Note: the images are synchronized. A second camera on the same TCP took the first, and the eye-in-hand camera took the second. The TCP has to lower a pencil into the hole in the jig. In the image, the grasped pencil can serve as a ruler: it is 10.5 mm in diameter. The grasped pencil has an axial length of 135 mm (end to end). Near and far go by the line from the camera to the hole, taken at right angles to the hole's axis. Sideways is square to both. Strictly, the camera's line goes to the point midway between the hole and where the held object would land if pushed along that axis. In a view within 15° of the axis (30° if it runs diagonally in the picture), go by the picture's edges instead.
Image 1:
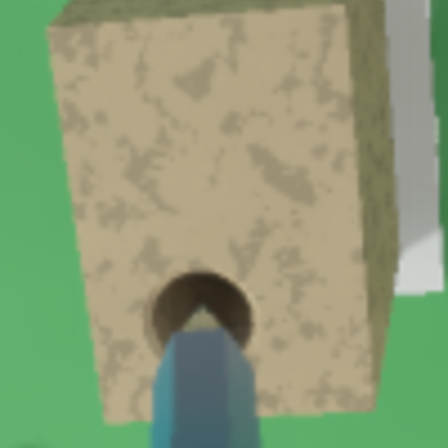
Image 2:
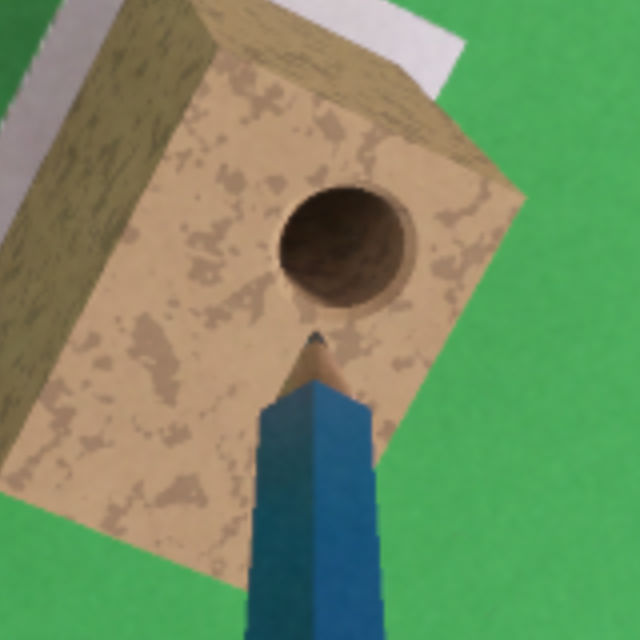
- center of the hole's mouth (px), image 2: [344, 251]
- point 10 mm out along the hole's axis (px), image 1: [190, 354]
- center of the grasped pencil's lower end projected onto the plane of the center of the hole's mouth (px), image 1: [216, 275]
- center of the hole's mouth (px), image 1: [201, 323]
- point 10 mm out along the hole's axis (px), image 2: [364, 283]

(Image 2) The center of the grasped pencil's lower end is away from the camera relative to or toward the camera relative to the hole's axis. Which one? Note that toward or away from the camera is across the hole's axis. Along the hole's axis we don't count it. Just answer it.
away

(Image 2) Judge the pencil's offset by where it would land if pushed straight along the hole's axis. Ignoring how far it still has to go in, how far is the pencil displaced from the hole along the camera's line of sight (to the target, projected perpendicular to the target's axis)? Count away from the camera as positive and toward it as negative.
+1.3 mm
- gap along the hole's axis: 12.0 mm
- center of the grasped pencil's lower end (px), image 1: [202, 311]
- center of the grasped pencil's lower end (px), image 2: [316, 335]
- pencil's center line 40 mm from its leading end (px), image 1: [204, 419]
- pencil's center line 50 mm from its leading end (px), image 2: [316, 582]
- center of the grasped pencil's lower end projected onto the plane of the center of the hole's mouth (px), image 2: [294, 293]

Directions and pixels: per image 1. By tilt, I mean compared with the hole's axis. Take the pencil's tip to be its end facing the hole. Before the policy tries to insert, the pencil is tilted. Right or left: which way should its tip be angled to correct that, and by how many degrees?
Right, 6 degrees

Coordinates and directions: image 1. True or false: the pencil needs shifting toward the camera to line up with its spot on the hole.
False

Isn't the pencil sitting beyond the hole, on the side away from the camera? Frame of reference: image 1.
No
